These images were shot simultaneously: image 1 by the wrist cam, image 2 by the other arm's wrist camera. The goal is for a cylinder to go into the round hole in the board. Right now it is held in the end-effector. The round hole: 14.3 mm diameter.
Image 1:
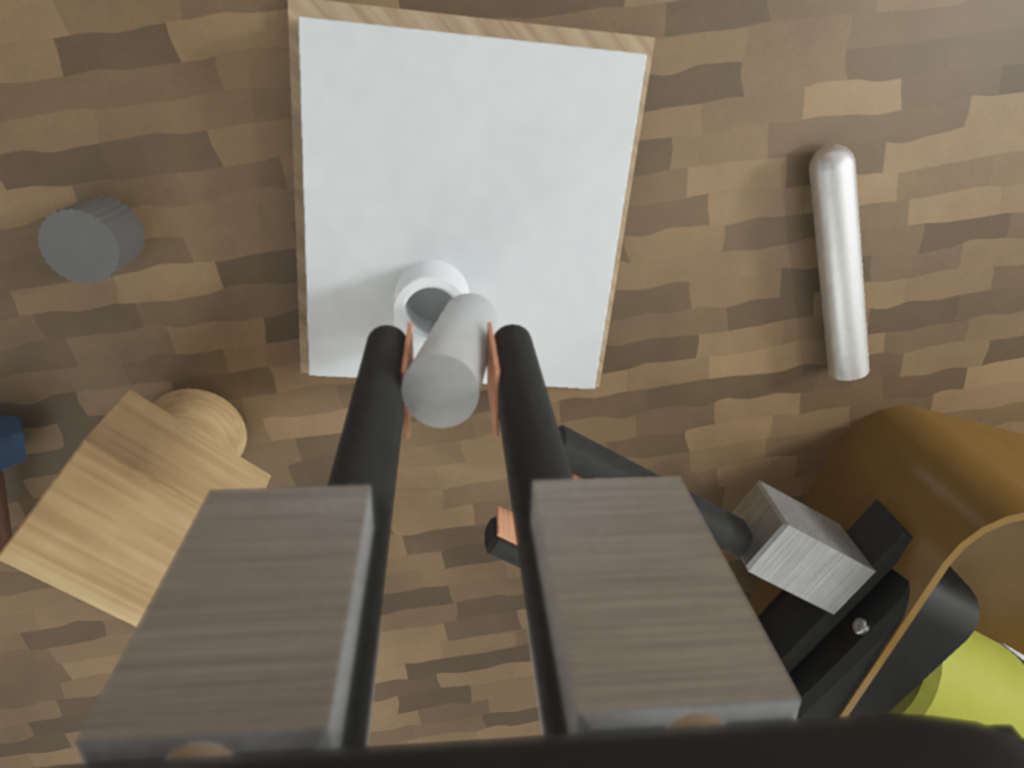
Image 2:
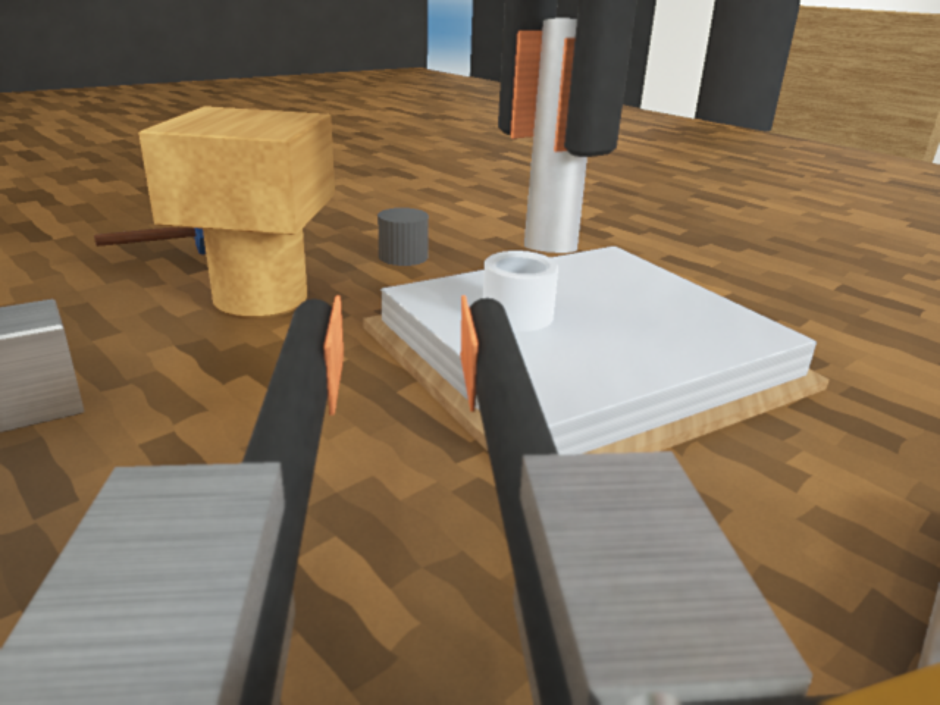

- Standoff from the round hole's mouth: 7.6 mm
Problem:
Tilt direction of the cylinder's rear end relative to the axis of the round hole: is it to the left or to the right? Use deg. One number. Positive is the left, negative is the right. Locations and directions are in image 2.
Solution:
-0.1
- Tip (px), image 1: [469, 319]
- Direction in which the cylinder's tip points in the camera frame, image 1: [0.03, -0.31, 0.95]
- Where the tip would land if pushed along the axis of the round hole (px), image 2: [547, 274]
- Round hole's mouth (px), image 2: [521, 263]
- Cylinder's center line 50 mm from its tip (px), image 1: [443, 383]
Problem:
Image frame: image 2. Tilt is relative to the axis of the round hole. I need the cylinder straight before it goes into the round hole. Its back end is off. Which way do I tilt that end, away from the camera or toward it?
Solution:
Toward the camera.
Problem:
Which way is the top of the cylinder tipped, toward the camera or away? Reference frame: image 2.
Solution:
away
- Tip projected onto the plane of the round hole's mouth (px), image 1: [469, 309]
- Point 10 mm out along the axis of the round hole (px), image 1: [430, 328]
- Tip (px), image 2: [550, 247]
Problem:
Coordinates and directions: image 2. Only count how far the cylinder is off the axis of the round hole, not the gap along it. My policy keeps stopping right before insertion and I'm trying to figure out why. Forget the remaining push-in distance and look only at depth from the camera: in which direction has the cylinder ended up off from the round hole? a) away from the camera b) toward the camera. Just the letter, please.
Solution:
b
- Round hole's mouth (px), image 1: [431, 314]
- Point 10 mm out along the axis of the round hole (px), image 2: [524, 228]
